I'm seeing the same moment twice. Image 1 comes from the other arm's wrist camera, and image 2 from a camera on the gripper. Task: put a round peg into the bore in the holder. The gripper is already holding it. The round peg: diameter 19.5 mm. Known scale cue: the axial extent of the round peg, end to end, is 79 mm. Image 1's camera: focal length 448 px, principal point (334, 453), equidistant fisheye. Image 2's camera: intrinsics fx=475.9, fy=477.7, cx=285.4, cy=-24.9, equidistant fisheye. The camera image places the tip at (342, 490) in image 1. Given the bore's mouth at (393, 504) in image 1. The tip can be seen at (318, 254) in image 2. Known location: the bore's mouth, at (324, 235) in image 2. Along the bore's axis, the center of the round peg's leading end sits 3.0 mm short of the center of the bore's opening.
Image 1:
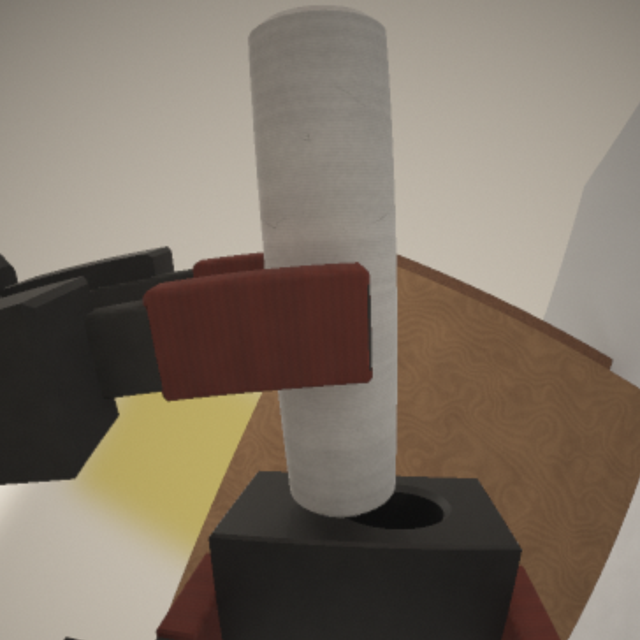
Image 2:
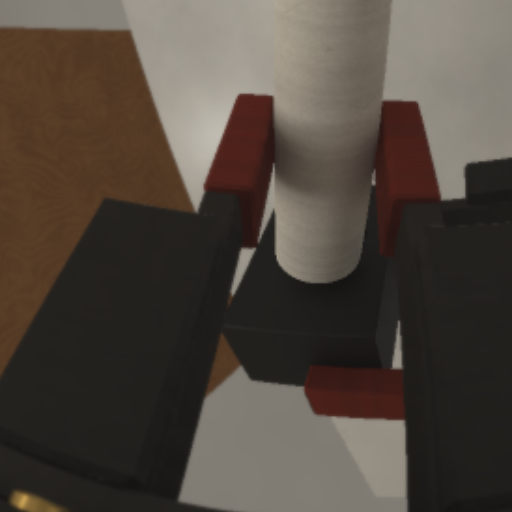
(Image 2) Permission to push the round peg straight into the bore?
No. Tilt the round peg's rear end 13° left and 8° farther from the camera, pivoting on its tip. Move the round peg 3 mm right and 9 mm farther from the camera. Then push it straight in.
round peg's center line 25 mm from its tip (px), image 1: (336, 362)
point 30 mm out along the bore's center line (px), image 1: (400, 344)
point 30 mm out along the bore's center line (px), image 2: (296, 139)
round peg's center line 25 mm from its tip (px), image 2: (323, 177)
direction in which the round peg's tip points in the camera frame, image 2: [0.00, 0.95, 0.30]
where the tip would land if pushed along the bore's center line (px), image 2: (320, 263)
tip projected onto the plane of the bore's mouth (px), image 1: (342, 504)
